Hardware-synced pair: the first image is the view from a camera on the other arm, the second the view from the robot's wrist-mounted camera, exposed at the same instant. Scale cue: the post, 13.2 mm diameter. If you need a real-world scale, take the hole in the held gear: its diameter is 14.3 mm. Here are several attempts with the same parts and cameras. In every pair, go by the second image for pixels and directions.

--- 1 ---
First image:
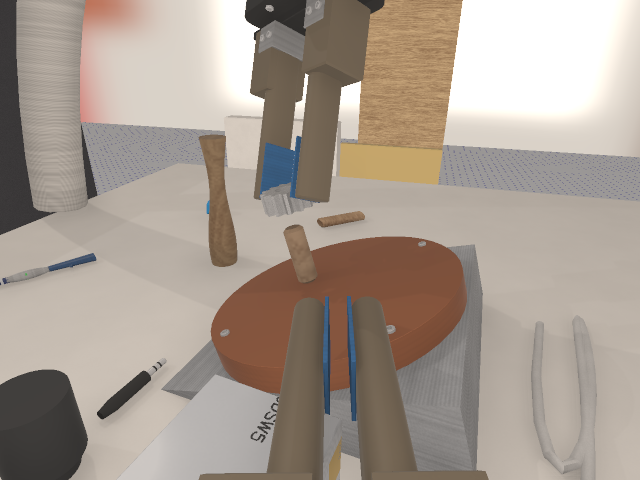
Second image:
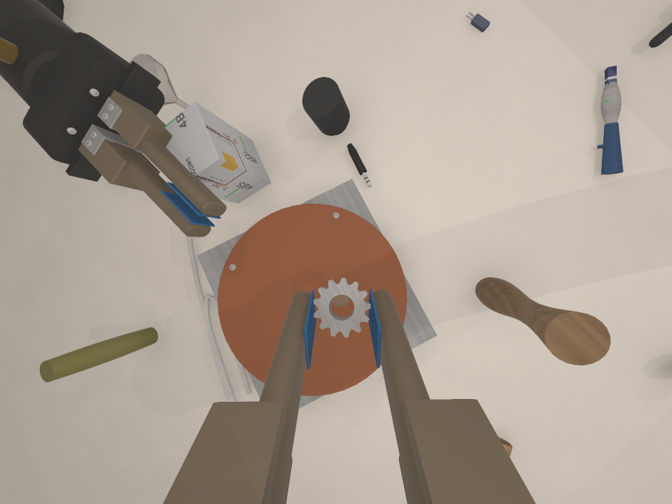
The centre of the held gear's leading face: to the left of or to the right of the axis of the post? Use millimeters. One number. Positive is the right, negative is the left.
1

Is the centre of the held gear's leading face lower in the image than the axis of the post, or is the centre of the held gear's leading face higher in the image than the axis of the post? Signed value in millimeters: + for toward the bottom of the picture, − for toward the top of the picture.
4

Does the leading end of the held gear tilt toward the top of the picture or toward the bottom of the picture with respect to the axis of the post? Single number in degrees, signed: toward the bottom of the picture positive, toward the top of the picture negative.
0
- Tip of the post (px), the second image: (340, 297)
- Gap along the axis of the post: 12 mm

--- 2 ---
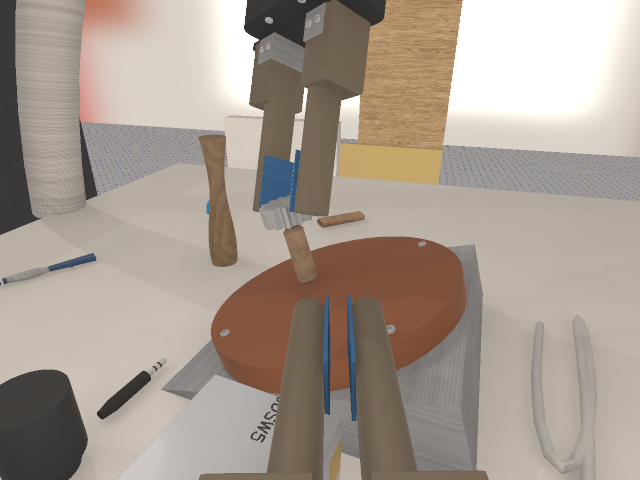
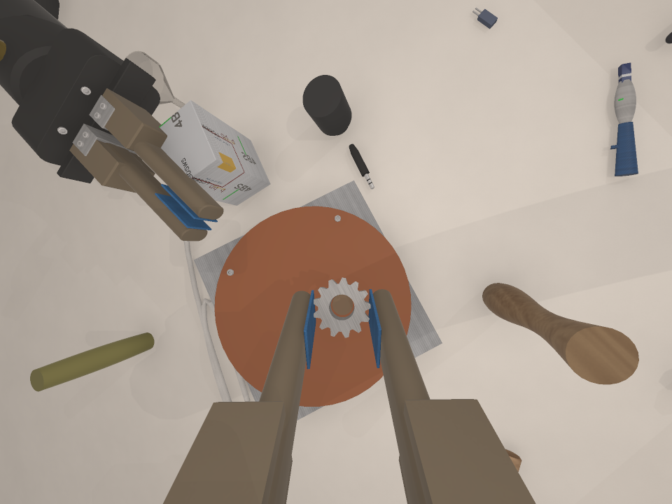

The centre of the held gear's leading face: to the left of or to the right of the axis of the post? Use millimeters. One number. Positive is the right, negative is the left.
0

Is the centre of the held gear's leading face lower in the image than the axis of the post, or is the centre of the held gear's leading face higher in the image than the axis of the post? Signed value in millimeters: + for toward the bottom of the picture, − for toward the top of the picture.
0

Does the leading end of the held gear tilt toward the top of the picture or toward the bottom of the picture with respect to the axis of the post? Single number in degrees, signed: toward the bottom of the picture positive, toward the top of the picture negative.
0
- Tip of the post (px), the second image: (342, 304)
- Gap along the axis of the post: 4 mm

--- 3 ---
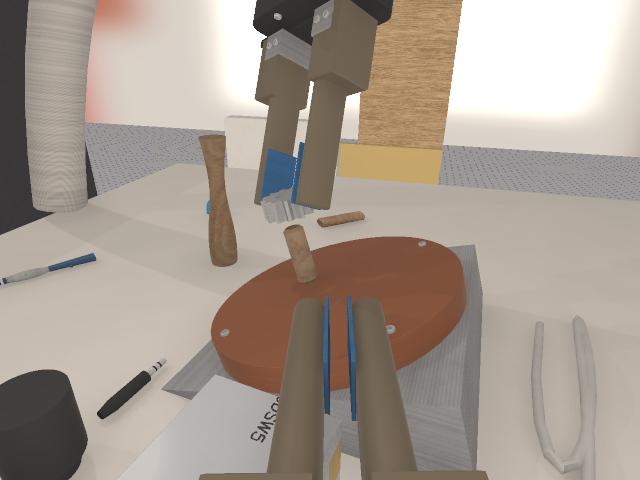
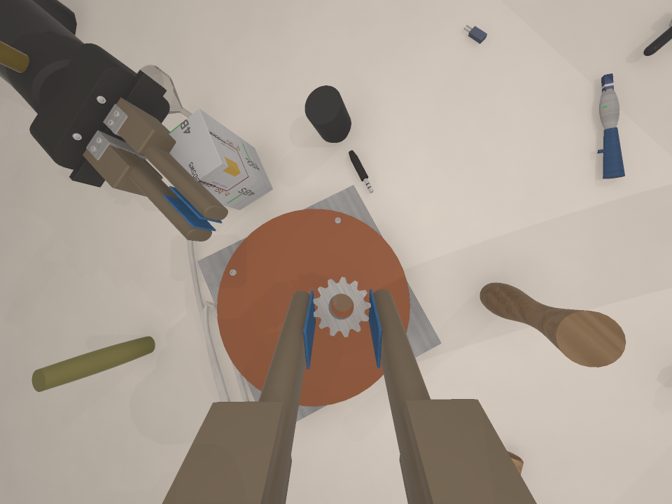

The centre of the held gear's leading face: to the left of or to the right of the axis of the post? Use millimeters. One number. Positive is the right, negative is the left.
0

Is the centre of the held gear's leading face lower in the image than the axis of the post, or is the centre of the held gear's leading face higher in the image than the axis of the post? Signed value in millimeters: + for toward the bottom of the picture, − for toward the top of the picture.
2

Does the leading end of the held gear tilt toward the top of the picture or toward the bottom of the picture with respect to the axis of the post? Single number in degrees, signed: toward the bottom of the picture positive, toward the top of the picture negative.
0
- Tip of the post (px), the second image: (342, 301)
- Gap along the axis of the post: 8 mm

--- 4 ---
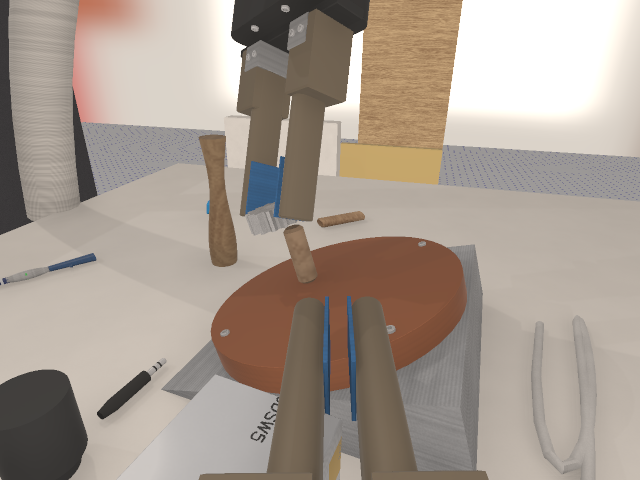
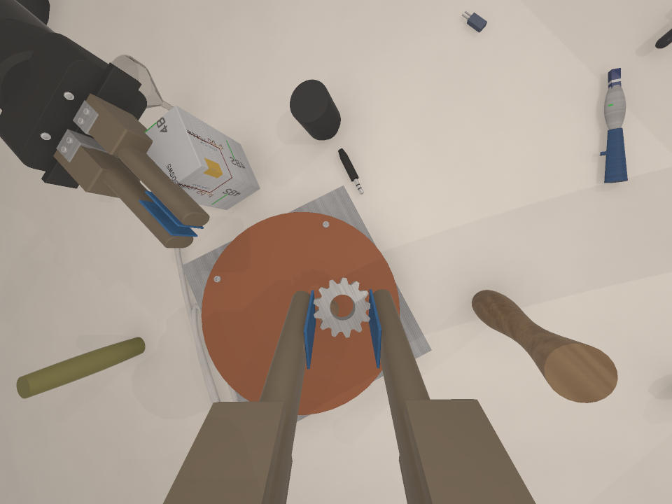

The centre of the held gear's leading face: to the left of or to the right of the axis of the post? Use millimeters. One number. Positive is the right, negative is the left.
9

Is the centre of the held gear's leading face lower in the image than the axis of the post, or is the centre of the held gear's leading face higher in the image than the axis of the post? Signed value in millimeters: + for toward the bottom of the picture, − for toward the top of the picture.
-5

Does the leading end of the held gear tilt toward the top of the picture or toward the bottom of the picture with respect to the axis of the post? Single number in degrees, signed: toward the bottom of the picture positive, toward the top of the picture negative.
0
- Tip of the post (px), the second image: (327, 313)
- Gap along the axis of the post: 3 mm
